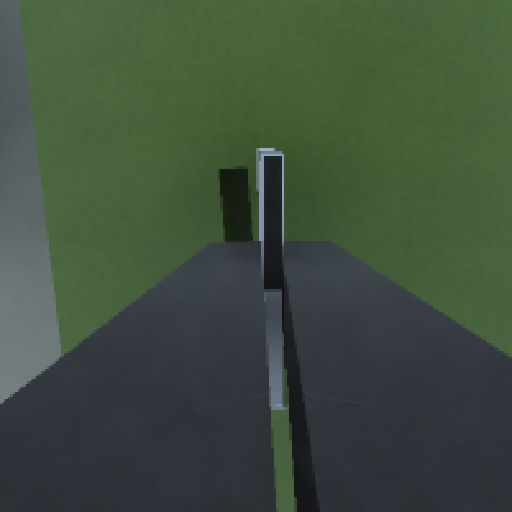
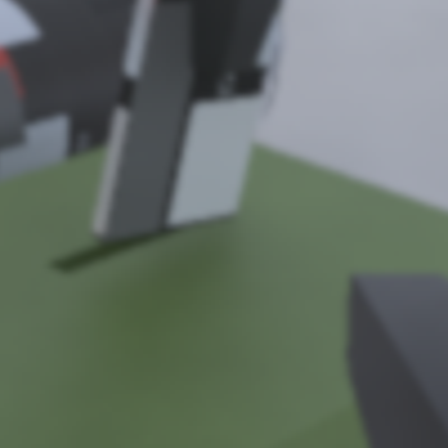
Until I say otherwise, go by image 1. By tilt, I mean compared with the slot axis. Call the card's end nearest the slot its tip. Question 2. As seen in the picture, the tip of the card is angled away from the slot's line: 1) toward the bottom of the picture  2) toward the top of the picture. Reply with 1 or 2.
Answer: 1
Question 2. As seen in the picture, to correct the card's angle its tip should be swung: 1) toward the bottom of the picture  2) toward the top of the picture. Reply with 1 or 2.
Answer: 2
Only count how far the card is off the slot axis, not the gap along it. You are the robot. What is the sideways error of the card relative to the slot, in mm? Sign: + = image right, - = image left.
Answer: +3 mm
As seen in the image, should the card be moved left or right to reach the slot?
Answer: Left
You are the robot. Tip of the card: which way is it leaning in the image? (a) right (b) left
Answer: b
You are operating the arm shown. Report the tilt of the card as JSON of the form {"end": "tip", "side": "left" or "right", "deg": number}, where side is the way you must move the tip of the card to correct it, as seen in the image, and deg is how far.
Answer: {"end": "tip", "side": "right", "deg": 3}
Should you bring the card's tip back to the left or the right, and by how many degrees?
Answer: The right, 3°
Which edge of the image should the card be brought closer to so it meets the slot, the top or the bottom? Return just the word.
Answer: bottom
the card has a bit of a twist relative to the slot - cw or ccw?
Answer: cw
